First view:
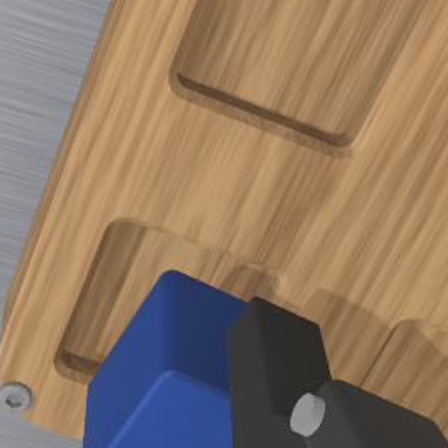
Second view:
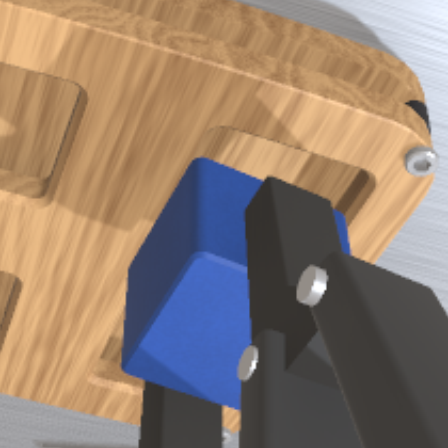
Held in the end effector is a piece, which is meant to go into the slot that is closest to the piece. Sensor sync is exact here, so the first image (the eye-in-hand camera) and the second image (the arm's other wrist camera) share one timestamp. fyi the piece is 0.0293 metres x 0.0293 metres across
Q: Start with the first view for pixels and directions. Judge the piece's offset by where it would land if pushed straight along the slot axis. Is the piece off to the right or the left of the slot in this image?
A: The right
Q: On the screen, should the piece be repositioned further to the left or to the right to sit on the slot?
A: It should be repositioned further to the left.
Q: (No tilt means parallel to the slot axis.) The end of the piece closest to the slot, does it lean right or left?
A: It leans right.
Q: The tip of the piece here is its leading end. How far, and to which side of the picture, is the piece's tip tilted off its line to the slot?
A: 4° to the right
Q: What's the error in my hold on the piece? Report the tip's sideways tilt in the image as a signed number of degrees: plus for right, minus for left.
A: 4°
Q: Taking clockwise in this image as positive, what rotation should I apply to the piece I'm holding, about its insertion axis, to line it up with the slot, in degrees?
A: -6°
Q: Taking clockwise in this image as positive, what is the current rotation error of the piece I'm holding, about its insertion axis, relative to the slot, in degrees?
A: +6°
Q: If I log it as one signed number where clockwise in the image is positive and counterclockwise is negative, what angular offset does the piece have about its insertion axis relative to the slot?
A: 6°
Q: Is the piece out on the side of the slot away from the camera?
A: Yes
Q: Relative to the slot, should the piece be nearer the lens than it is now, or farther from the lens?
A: Nearer
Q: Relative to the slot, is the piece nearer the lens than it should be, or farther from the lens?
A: Farther
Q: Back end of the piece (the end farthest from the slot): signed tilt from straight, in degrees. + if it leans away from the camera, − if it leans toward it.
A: 8°
